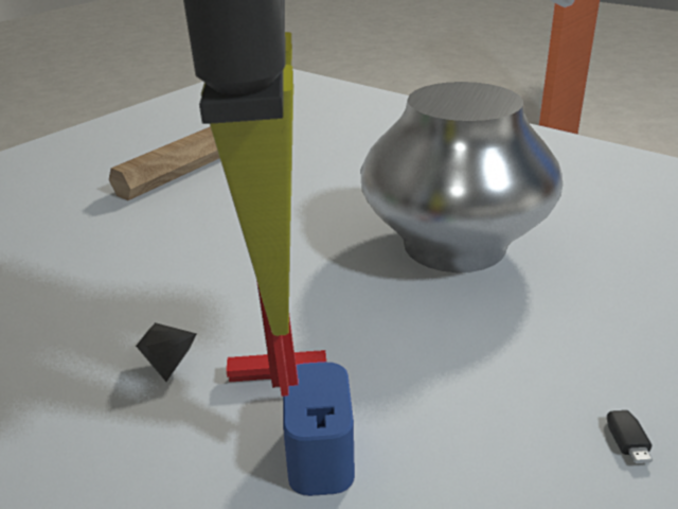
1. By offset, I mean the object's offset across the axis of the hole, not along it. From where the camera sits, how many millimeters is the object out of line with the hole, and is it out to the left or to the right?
13.9 mm, to the left
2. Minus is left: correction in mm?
13.9 mm
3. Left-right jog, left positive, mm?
-13.9 mm
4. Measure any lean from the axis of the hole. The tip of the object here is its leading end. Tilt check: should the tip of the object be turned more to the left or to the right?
left
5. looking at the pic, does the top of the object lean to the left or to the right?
left
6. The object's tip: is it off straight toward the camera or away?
Toward, by 10°.
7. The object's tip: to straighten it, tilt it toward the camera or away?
Away, by 10°.
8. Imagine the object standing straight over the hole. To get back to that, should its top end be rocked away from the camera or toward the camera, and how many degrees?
Toward the camera, 10 degrees.
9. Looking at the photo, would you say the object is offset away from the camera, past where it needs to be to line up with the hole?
Yes
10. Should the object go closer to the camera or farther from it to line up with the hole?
Closer
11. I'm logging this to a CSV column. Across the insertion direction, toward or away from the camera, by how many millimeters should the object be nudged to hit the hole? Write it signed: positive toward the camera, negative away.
10.2
